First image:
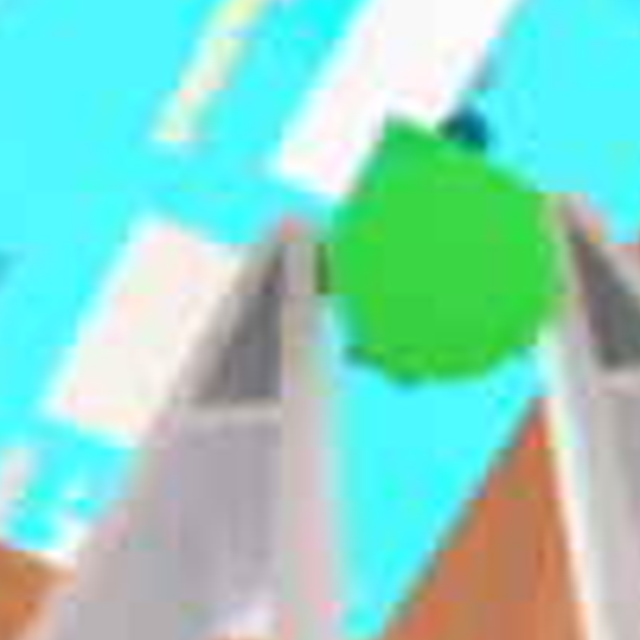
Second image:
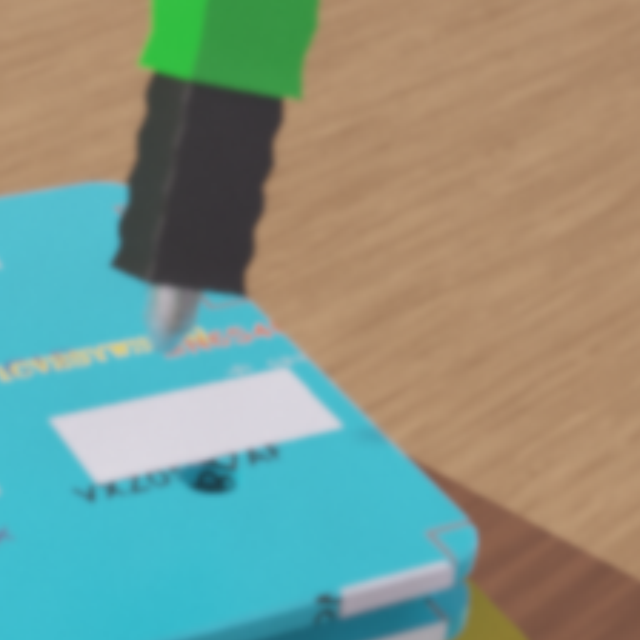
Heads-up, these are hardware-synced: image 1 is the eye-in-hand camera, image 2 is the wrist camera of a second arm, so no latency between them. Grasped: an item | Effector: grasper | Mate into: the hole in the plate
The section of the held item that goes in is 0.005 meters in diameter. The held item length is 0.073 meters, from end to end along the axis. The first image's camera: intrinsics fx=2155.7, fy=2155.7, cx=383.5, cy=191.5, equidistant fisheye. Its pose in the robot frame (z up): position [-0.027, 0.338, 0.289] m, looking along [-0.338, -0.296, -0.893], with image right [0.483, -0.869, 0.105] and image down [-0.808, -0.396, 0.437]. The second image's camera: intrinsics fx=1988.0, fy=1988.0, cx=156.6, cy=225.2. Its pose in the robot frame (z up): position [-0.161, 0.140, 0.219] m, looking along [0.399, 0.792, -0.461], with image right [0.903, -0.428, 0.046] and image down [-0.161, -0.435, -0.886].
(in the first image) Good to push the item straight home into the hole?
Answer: No. Swing the item's tail end 23° farther from the camera, pivoting on its tip. Move the item 6.2 mm right and 2.2 mm farther from the camera. Then guide it straight in.
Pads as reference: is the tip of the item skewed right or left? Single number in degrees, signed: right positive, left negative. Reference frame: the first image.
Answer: -2
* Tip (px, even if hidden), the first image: (404, 191)
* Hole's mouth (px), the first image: (462, 139)
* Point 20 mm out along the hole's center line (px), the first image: (495, 240)
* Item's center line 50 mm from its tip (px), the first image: (426, 236)
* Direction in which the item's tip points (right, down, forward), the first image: [-0.02, -0.06, 1.00]
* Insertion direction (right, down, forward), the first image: [-0.11, -0.44, 0.89]
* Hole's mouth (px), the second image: (211, 475)
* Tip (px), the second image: (162, 351)
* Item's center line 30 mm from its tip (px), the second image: (228, 35)
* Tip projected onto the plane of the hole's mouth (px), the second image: (157, 448)
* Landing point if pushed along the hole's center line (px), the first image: (390, 138)
